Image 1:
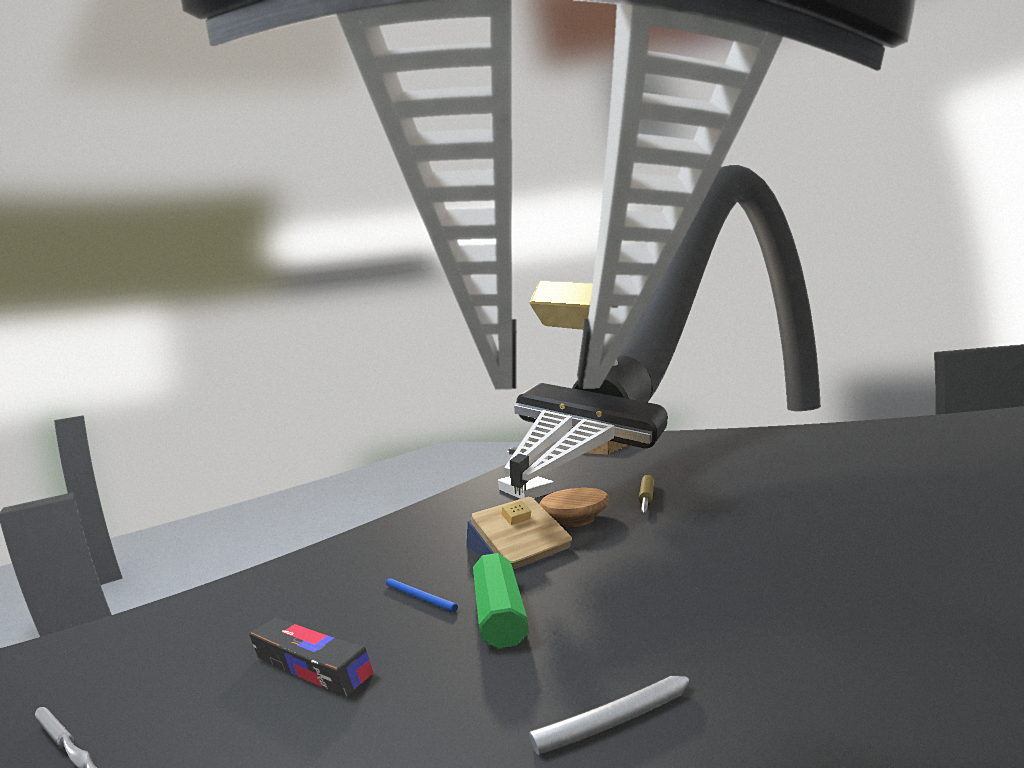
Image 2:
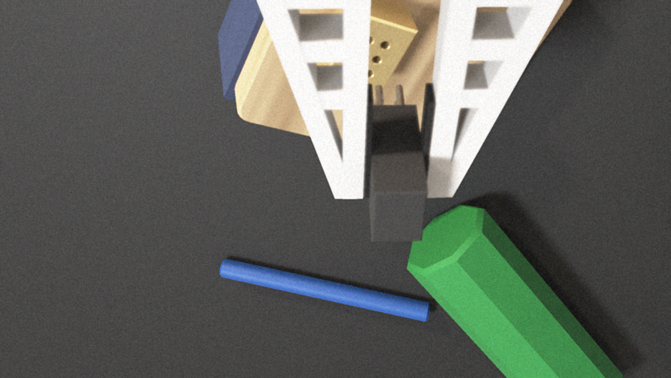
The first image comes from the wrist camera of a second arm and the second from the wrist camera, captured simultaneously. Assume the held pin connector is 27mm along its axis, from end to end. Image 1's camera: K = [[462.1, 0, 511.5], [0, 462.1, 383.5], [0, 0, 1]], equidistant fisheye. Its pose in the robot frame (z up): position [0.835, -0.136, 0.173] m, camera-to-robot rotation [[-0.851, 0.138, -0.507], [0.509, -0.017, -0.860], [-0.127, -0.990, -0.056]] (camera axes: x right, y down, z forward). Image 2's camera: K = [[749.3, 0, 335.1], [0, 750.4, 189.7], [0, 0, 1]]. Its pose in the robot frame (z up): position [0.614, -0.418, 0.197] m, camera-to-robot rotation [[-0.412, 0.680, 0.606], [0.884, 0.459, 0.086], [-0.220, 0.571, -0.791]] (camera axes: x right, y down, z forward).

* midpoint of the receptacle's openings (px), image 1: (516, 508)
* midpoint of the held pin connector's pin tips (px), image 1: (520, 491)
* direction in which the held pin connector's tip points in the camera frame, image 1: [0.04, 0.94, 0.34]
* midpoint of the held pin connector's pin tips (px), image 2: (387, 103)
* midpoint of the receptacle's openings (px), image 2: (368, 57)
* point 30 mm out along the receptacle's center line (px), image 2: (403, 165)
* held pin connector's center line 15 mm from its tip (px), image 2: (393, 162)
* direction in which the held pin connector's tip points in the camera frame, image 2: [-0.02, -0.73, 0.68]
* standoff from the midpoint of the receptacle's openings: 15 mm
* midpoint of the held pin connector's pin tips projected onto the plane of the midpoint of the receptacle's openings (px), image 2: (371, 53)
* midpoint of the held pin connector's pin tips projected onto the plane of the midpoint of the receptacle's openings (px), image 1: (518, 508)

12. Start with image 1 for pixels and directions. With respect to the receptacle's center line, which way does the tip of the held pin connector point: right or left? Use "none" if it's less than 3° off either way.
right

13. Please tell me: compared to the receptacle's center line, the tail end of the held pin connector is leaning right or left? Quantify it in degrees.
left, 8°

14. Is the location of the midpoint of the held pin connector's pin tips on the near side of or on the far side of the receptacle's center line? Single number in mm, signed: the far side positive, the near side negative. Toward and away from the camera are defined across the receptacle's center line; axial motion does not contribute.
1

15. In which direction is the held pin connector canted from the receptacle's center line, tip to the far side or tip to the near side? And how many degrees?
near side, 3°

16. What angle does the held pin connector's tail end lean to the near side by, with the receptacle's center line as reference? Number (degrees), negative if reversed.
-3

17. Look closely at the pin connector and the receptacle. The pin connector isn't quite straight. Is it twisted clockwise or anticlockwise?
anticlockwise

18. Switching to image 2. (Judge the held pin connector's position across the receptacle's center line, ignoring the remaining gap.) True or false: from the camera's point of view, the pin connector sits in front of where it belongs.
True

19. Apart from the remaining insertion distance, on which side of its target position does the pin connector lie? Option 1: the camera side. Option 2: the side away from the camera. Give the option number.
1
